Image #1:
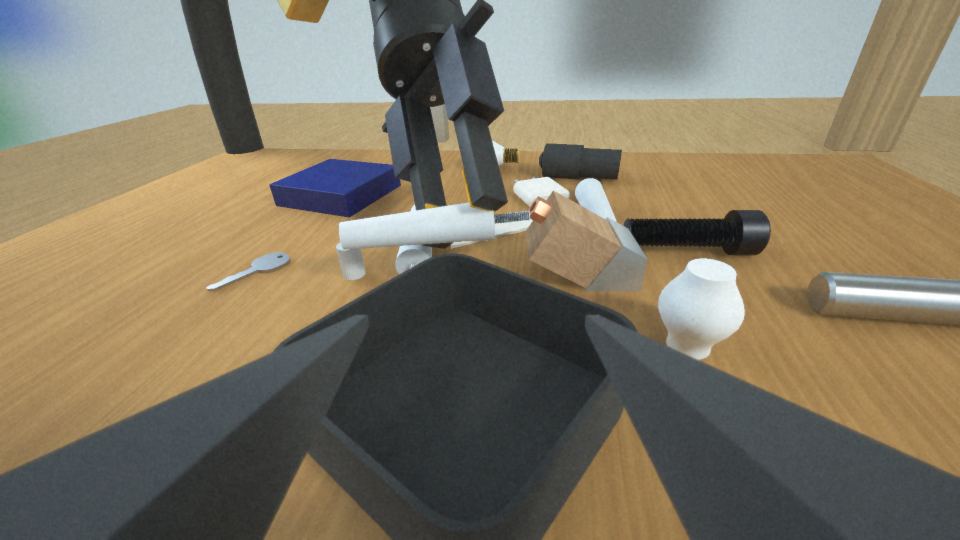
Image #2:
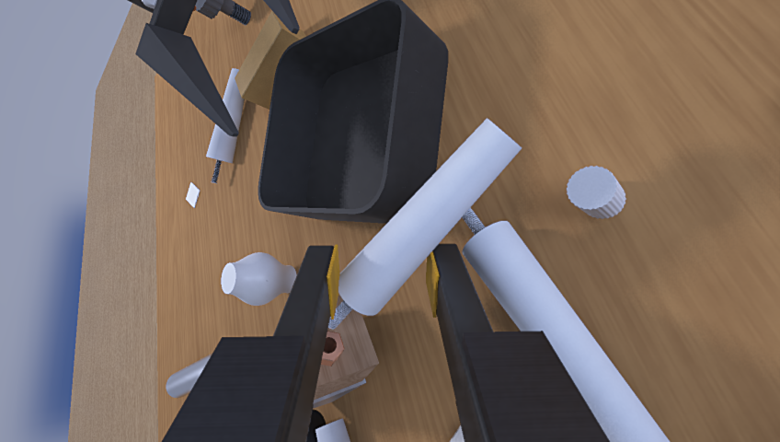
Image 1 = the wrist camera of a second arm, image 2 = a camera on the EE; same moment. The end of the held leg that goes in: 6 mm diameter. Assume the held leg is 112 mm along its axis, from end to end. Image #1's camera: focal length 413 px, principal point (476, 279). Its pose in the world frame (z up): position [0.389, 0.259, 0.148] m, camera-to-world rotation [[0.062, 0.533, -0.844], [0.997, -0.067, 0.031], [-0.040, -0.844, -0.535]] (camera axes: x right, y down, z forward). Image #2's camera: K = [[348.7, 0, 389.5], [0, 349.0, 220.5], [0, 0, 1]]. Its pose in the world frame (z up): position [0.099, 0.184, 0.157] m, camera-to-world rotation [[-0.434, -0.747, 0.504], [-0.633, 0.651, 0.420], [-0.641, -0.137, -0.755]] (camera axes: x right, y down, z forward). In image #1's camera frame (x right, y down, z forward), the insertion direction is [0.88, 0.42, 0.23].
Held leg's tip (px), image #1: (528, 215)
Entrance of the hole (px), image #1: (533, 206)
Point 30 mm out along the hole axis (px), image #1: (491, 184)
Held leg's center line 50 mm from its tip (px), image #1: (447, 224)
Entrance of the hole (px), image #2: (328, 345)
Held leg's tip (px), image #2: (330, 324)
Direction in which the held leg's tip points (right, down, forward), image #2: [-0.61, 0.71, 0.37]
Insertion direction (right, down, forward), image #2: [-0.25, 0.56, 0.79]
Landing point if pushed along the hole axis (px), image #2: (330, 325)
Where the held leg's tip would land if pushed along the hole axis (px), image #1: (531, 216)
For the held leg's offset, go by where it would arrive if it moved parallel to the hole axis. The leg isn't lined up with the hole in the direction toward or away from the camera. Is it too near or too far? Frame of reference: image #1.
Too near
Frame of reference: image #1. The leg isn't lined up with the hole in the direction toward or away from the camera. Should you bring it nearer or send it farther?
Farther
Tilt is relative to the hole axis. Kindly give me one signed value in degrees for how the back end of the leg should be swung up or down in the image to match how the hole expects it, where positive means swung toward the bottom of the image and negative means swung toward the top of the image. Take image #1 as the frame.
-33°
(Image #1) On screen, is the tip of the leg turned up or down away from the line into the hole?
up
